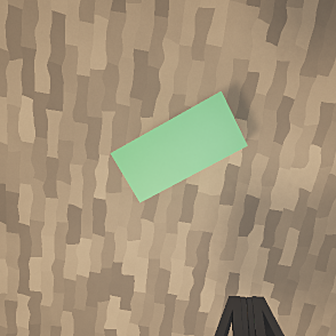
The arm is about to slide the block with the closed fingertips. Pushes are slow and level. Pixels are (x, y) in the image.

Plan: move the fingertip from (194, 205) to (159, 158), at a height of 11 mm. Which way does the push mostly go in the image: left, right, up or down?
up

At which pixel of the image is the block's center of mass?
(183, 148)

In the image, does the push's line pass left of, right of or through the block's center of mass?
Left of it

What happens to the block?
It slides, and turns clockwise by about 30° (seen from above).
